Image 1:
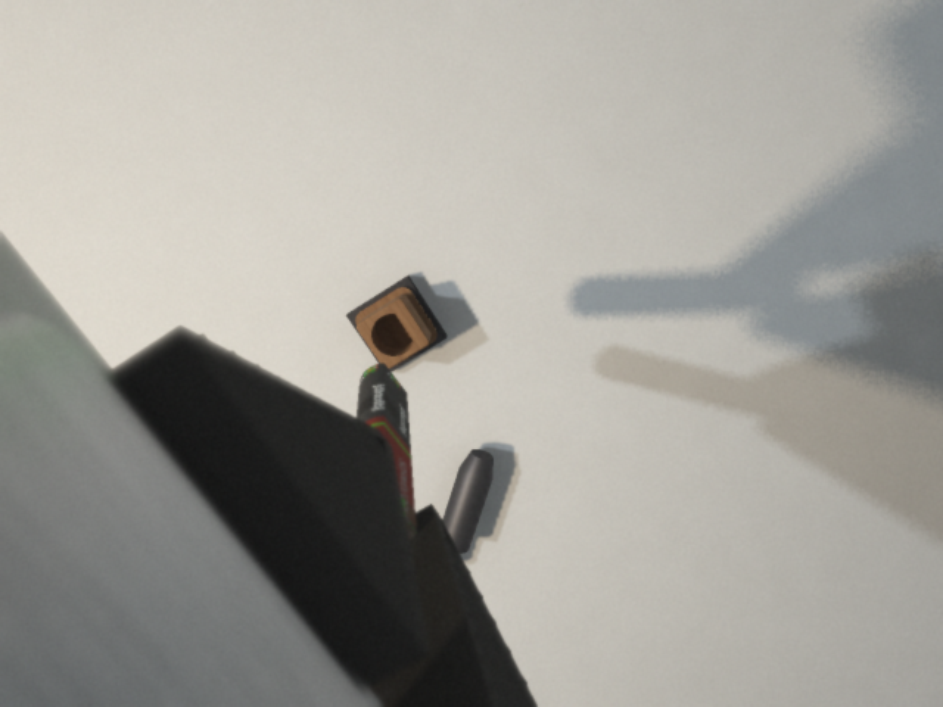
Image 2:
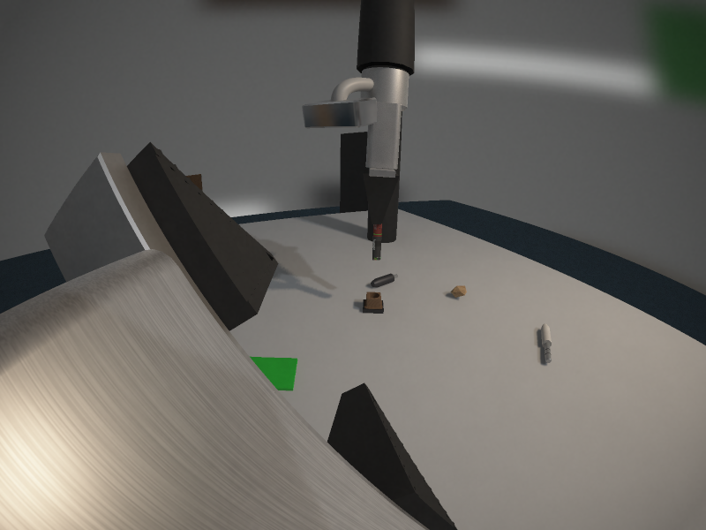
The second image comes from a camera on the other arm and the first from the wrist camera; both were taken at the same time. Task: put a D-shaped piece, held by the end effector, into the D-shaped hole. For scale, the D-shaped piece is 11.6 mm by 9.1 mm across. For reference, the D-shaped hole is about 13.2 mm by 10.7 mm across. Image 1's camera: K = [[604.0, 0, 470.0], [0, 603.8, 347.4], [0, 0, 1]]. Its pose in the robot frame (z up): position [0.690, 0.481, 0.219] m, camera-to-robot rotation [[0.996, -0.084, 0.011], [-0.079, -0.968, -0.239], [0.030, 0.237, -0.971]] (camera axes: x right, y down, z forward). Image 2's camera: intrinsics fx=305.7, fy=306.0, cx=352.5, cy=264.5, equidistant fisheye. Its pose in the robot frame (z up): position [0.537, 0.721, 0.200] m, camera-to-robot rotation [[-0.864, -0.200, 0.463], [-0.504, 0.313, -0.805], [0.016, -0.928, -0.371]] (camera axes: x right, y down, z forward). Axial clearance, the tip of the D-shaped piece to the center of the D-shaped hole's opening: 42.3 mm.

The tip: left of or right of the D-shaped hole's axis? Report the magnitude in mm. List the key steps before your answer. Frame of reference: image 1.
Tip at (384, 385), D-shaped hole at (393, 335)
Gap along the axis ≈ 42.3 mm
Pushed straight in, it lands at (399, 343)
Its miss has a component of 5.9 px right
Scale that way ≈ 3.32 px/mm
Offset = 5.9 / 3.32 = 1.8 mm
Answer: right, 1.8 mm
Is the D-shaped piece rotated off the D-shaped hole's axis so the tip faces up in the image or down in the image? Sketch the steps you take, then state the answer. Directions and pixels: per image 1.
Tip at (384, 385)
20 mm back along its center line: (383, 428)
If it were straight, that would be at (373, 414)
The difference has a component of 14.8 px down in the image
At about 4.63 px/mm, that's 14.8 / 4.63 = 3.2 mm
Its back end leans asin(3.2 / 20) = 9° that way, so its tip points up in the image
Answer: up
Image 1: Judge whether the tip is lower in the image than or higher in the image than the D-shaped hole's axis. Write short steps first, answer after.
Tip at (384, 385), D-shaped hole at (393, 335)
Gap along the axis ≈ 42.3 mm
Pushed straight in, it lands at (399, 343)
Its miss has a component of 8.9 px down in the image
Scale that way ≈ 3.23 px/mm
Offset = 8.9 / 3.23 = 2.8 mm
Answer: lower
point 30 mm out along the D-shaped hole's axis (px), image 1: (382, 360)
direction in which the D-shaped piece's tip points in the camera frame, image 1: [-0.13, -0.39, 0.91]
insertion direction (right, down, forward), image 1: [-0.03, -0.24, 0.97]
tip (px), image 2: (375, 259)
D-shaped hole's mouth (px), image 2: (373, 295)
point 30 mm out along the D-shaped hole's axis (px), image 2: (374, 270)
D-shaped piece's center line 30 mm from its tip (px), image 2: (376, 231)
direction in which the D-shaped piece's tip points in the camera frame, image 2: [-0.03, 0.98, 0.19]
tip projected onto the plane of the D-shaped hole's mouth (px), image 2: (373, 293)
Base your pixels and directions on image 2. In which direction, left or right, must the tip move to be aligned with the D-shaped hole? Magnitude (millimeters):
right, 0.2 mm
